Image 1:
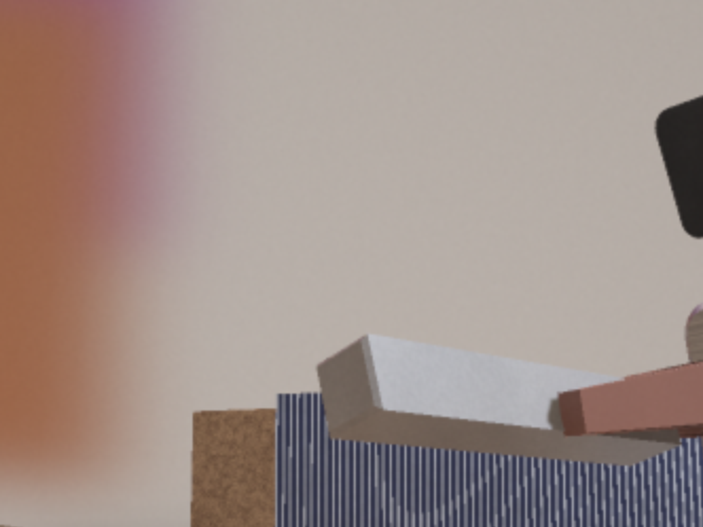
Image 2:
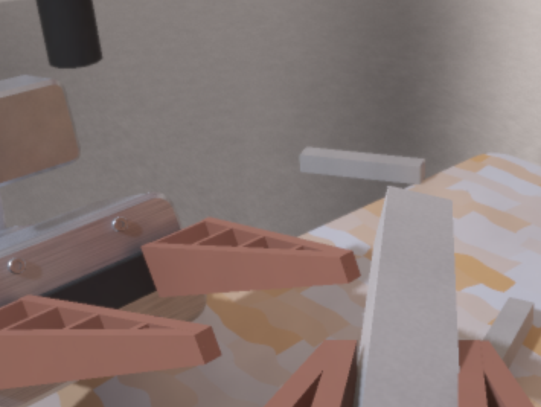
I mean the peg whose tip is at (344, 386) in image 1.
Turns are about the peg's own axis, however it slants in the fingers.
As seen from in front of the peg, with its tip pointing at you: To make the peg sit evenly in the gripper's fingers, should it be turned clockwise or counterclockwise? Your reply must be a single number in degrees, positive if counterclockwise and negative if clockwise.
-14
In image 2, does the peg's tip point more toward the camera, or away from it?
Away
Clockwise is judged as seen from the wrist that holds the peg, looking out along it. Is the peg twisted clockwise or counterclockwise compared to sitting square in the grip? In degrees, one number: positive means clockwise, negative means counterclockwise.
14
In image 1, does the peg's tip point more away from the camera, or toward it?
Toward
